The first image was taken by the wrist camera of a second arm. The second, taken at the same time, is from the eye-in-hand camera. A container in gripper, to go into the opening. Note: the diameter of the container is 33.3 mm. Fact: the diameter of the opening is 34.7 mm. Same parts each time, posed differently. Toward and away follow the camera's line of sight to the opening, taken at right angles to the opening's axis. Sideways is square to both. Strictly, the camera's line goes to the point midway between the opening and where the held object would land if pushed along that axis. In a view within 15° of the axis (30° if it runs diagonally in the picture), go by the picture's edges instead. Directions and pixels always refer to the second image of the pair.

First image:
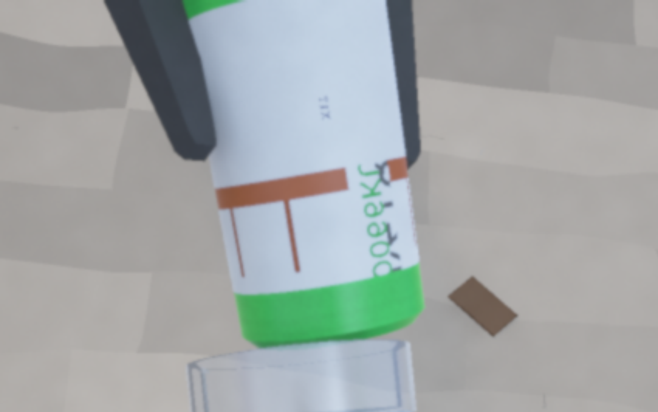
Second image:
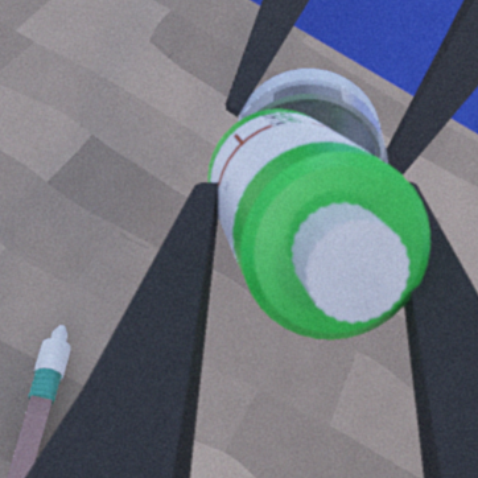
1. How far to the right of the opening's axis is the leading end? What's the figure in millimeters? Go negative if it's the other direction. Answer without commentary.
-8.2
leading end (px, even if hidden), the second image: (275, 176)
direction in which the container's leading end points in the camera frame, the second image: [-0.20, -0.19, 0.96]

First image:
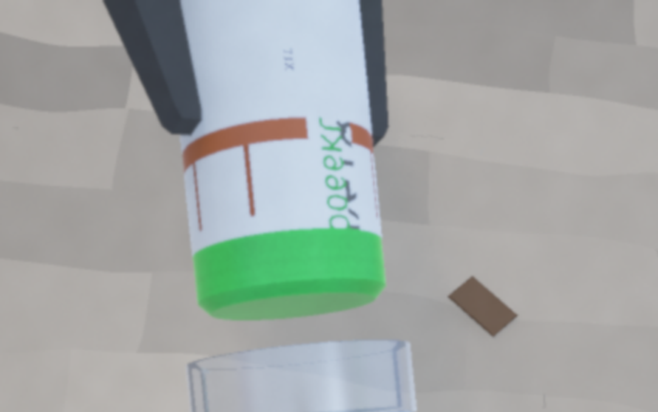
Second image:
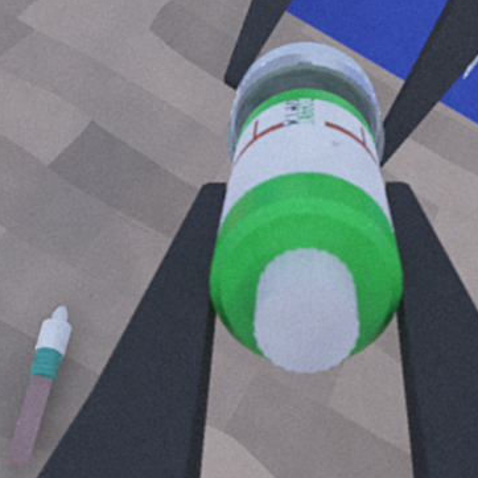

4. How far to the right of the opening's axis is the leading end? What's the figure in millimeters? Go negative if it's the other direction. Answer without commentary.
0.0

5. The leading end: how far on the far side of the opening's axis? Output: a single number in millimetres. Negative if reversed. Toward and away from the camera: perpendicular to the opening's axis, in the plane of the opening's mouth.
0.0
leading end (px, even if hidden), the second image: (305, 152)
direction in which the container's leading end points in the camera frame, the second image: [-0.01, -0.38, 0.93]

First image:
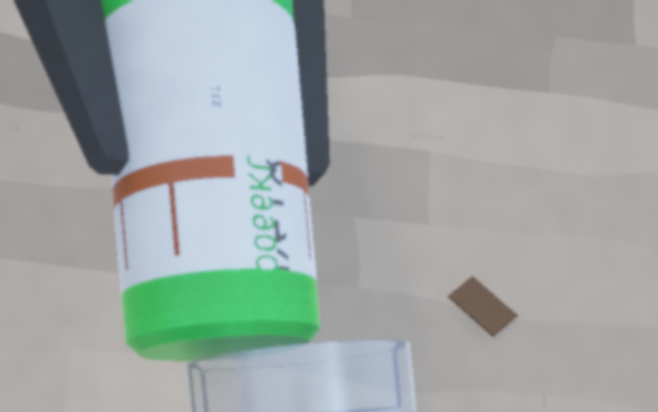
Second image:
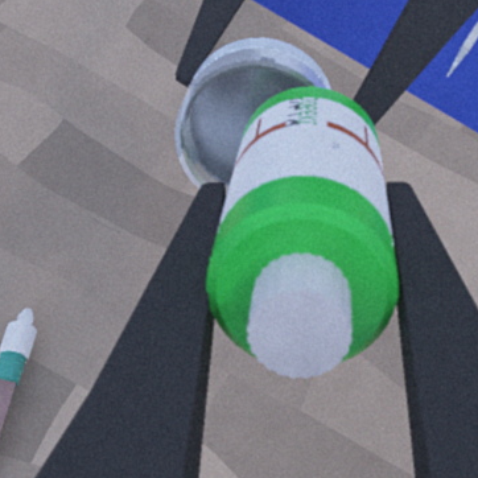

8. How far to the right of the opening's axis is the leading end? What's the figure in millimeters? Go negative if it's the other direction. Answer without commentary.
13.4

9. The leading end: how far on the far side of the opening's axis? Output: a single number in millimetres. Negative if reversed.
1.1
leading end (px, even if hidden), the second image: (310, 149)
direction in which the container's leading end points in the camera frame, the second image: [0.02, -0.40, 0.92]

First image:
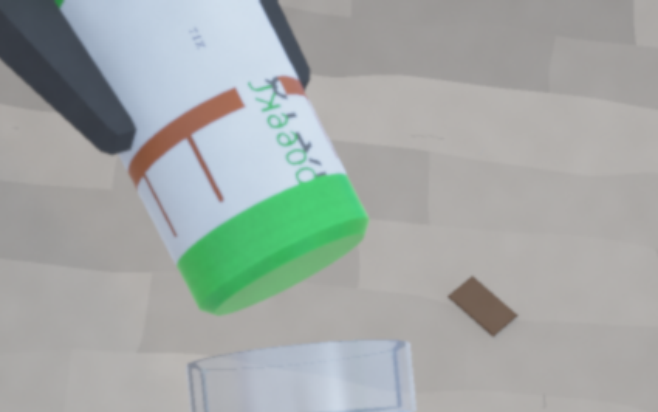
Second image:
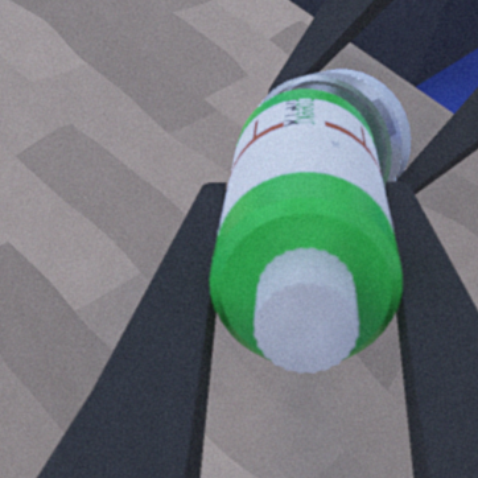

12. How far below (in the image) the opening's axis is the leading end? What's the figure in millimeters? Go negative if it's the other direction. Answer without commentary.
-1.2

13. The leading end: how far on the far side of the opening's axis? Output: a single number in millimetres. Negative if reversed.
-2.4
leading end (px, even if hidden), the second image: (305, 152)
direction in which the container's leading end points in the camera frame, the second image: [-0.01, -0.38, 0.93]
